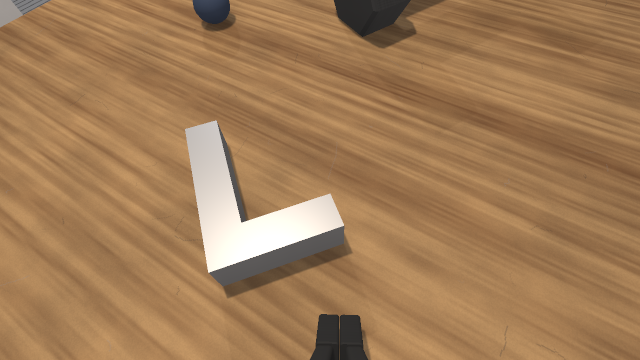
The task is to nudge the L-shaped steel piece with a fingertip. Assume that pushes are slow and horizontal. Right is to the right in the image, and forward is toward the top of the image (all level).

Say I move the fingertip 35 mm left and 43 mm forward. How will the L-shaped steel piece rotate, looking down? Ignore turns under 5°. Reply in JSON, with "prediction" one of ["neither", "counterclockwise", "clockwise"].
{"prediction": "neither"}

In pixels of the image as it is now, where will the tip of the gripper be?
(273, 243)

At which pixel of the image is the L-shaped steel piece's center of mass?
(243, 207)

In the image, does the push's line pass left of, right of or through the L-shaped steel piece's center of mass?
Through it

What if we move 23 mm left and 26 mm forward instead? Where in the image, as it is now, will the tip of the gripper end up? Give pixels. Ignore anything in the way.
(293, 273)
